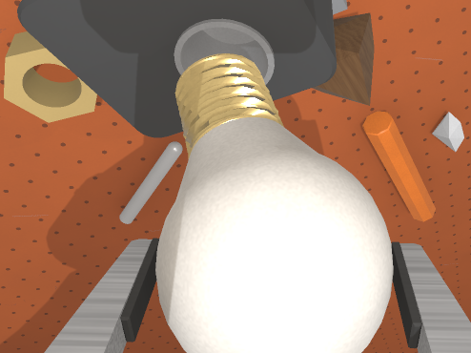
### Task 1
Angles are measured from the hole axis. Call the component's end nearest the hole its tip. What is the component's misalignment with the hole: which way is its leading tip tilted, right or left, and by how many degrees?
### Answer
Left, 18 degrees

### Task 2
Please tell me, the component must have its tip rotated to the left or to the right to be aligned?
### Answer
To the right.

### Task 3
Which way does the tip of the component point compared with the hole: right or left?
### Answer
Left

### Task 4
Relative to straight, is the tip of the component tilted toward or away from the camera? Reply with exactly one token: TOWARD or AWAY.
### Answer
AWAY

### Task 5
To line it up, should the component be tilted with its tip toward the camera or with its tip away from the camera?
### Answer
Tilt it 5° with its tip toward the camera.

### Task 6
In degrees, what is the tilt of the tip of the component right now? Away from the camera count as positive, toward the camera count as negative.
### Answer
+5°

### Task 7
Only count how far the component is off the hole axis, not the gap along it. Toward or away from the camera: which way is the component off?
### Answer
Toward the camera

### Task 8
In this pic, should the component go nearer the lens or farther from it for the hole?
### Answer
Farther

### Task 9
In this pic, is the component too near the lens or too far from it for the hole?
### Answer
Too near
